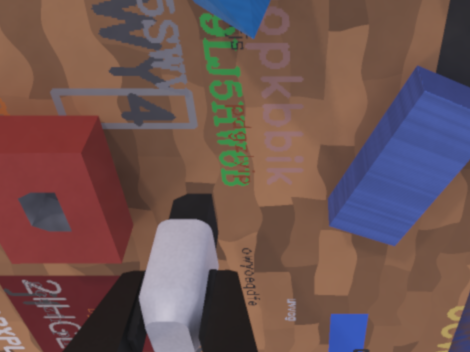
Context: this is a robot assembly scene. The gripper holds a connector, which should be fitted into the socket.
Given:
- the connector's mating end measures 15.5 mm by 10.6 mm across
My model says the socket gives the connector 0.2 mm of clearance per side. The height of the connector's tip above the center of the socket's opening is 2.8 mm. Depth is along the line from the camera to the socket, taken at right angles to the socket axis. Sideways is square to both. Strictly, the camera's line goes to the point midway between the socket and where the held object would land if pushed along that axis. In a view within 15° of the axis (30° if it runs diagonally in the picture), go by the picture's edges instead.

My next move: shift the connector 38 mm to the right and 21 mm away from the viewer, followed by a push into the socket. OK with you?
No. That move goes the wrong way. Move the connector 38 mm to the left and 21 mm away from the viewer. Then slide it straight in.
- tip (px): (196, 213)
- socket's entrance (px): (44, 212)
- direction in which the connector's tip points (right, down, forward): [-0.01, -0.69, 0.72]
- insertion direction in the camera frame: [-0.01, -0.69, 0.72]
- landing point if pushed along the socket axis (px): (197, 205)
